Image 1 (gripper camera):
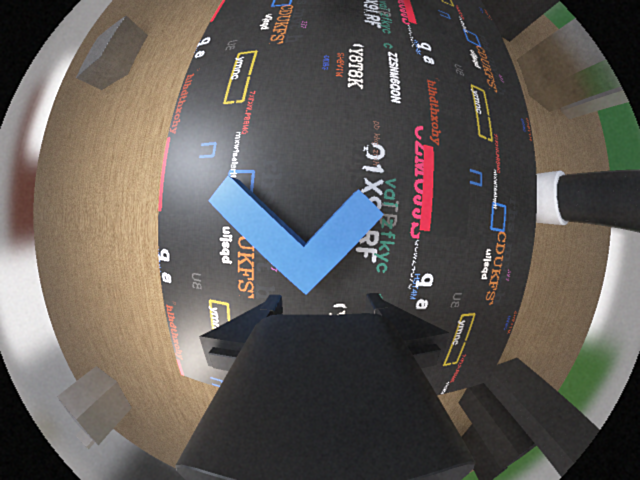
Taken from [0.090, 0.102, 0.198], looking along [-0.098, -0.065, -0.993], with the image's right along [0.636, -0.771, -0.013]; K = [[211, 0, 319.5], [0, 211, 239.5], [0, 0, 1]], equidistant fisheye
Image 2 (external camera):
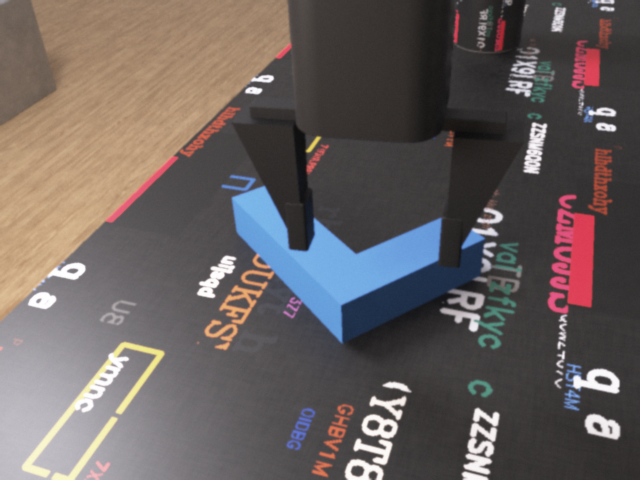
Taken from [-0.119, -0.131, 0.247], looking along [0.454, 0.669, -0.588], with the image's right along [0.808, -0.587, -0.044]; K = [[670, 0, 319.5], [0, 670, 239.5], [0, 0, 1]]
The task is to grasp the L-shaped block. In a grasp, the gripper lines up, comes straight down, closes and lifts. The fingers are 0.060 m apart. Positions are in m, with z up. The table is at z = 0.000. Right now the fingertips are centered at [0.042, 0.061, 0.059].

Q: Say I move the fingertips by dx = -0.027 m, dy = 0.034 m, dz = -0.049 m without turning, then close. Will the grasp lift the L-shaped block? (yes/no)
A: no

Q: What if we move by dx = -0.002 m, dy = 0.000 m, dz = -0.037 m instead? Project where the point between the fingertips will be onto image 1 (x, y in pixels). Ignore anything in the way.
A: [322, 288]

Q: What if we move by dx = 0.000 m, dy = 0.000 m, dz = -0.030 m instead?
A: [323, 289]
